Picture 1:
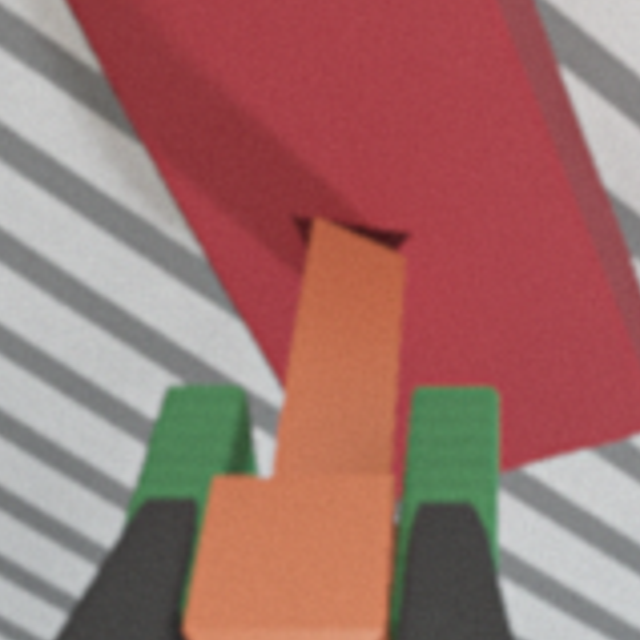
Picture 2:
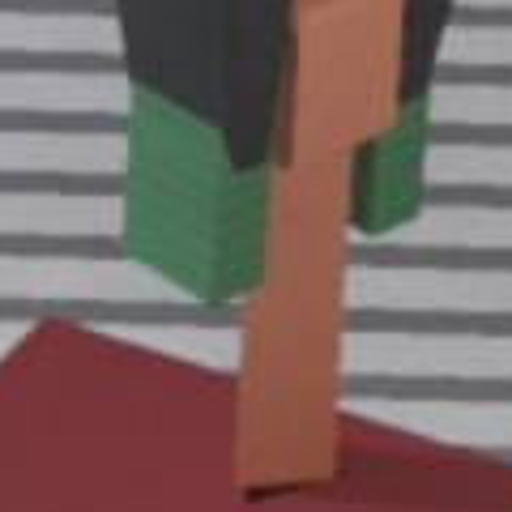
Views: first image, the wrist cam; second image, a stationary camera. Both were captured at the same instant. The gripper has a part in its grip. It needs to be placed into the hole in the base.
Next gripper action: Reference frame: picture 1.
Turn the part 20° anticlockwise, as seen from its back end. Then slide it straight in.
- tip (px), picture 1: x=348, y=258
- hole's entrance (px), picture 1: x=347, y=254
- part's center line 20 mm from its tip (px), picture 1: x=326, y=420
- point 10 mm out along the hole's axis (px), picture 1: x=333, y=328
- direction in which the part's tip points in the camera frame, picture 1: [-0.05, -0.59, 0.81]
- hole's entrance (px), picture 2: x=279, y=471
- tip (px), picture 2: x=276, y=466
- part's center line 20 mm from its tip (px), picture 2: x=288, y=248
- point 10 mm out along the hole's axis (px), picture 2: x=287, y=361
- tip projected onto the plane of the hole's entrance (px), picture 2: x=276, y=469
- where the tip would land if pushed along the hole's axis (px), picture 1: x=348, y=256
